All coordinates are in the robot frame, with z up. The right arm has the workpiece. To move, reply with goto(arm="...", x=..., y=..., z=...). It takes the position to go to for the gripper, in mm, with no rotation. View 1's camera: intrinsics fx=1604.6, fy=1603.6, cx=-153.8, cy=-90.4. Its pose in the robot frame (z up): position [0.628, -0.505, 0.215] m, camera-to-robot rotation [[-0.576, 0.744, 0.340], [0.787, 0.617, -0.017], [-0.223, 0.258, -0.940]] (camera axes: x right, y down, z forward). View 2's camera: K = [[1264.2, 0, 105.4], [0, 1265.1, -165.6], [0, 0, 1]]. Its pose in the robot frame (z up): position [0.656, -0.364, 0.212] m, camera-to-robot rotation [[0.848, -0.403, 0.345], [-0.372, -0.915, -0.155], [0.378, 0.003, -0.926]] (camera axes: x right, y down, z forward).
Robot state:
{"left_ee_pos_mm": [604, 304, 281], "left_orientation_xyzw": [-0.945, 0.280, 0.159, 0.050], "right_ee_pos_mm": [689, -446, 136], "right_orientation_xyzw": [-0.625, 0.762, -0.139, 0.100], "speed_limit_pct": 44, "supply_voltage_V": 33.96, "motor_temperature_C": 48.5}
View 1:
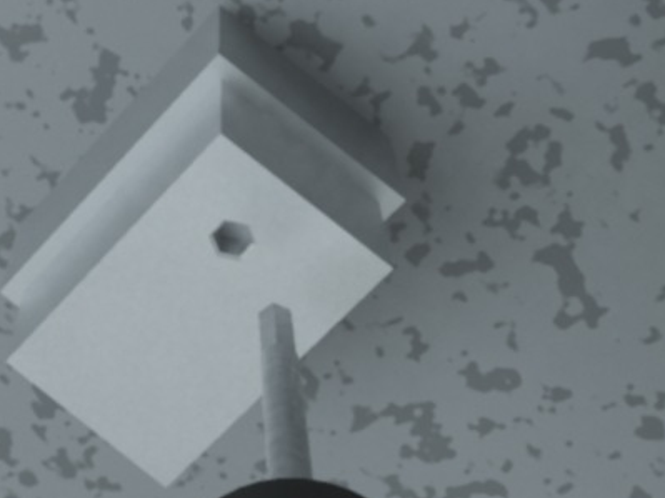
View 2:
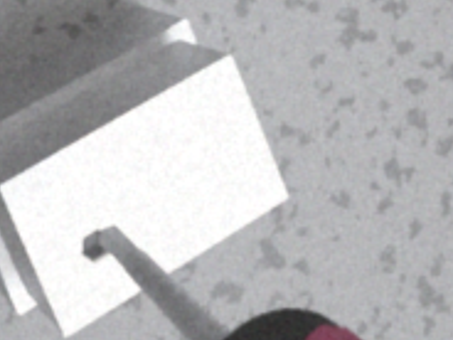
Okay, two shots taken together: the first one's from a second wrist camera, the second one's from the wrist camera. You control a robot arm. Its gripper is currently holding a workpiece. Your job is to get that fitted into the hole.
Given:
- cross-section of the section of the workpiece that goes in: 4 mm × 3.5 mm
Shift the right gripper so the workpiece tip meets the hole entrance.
goto(arm="right", x=689, y=-452, z=124)

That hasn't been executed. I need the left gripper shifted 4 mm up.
goto(arm="left", x=604, y=304, z=285)
